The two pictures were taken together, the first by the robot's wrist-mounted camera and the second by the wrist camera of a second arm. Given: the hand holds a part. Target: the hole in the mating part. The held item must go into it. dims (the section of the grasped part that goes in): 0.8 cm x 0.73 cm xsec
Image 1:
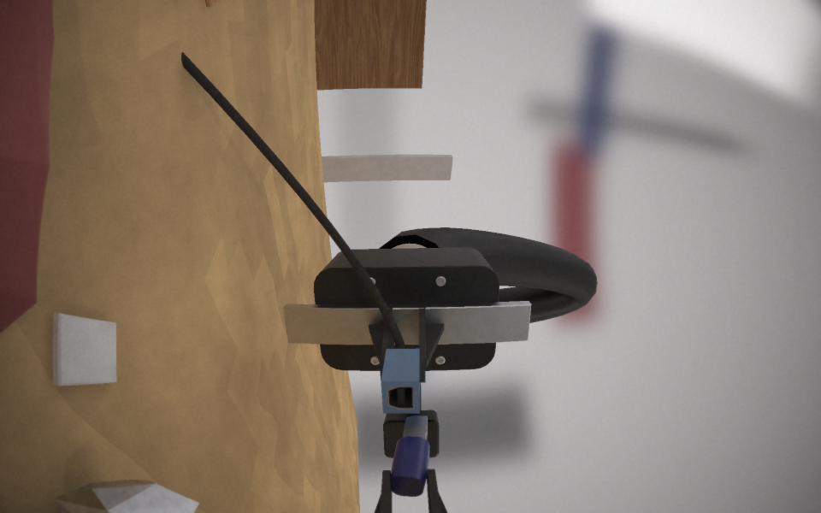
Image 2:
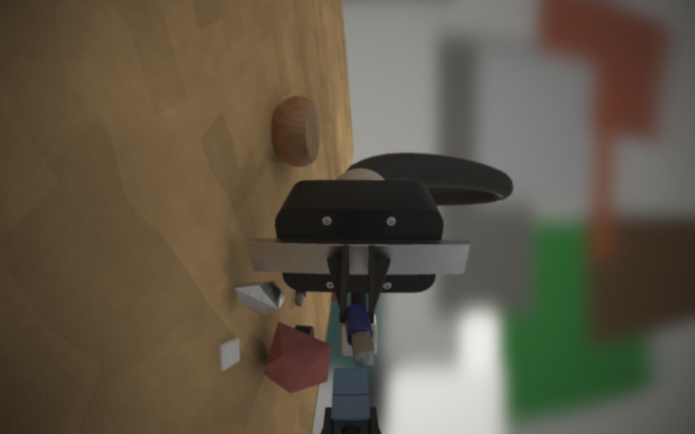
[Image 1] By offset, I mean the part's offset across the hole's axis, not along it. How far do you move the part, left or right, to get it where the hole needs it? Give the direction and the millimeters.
5.8 mm left
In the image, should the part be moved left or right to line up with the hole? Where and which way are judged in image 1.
Left
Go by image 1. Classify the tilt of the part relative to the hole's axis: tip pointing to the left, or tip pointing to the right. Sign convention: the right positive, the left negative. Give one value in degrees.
5
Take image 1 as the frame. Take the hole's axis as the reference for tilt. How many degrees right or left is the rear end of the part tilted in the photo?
5° left.
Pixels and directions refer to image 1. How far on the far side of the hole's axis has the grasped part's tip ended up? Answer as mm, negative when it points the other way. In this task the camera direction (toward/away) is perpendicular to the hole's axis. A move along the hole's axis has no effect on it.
10.7
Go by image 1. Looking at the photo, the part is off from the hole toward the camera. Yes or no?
No
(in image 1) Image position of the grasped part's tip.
x=417, y=423
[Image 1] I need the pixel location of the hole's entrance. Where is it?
x=400, y=397
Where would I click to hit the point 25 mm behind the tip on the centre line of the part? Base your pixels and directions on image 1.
x=408, y=476
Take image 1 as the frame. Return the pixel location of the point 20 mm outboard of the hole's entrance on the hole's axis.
x=397, y=436
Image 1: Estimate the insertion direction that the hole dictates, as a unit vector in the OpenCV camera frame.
[0.01, -0.22, 0.98]
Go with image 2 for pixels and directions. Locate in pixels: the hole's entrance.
x=350, y=379
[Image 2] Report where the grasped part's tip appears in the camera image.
x=364, y=359
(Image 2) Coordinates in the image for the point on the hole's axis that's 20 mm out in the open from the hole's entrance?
x=350, y=346
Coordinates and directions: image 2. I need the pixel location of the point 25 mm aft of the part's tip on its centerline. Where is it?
x=356, y=318
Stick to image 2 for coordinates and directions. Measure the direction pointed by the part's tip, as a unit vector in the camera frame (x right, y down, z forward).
[0.10, 0.33, -0.94]
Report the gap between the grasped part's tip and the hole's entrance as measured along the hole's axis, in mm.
0.5 mm
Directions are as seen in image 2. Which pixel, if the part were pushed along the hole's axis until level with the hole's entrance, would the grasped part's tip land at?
x=364, y=360
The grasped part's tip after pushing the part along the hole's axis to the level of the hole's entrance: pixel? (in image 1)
x=417, y=422
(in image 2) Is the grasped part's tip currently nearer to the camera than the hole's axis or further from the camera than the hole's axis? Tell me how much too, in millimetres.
Nearer, 10.8 mm
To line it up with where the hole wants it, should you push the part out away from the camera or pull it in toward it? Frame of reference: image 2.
Push out
